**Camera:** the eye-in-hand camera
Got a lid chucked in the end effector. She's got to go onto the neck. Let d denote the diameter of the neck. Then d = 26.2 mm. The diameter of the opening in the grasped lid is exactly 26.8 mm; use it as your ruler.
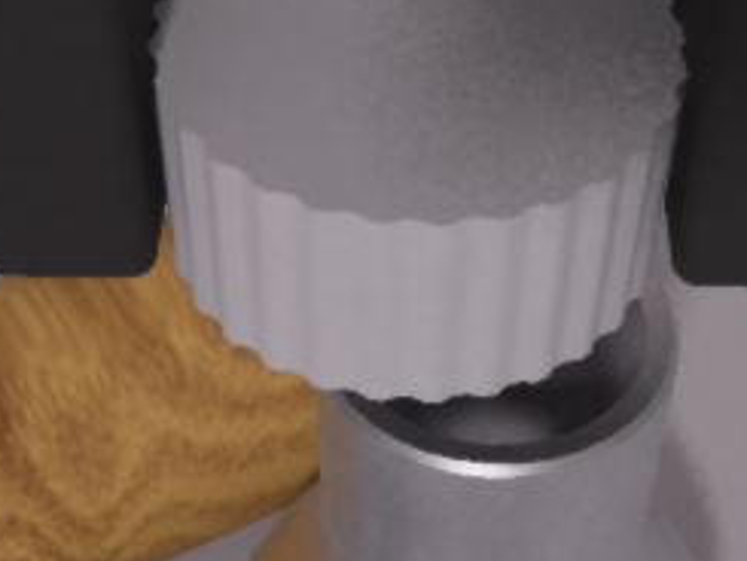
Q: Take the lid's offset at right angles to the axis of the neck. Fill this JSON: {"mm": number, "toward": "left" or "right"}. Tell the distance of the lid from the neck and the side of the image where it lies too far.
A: {"mm": 6, "toward": "left"}
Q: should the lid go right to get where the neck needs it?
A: yes
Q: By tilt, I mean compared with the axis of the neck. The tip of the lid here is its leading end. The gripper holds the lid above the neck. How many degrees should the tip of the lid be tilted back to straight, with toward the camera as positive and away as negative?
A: -1.7°
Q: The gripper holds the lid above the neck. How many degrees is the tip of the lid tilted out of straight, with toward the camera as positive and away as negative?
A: +1.7°
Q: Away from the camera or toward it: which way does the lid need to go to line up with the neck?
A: away
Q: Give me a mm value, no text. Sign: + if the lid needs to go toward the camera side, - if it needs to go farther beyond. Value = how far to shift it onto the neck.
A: -1
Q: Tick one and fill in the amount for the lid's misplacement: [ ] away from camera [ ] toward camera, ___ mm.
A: Toward camera, 1 mm
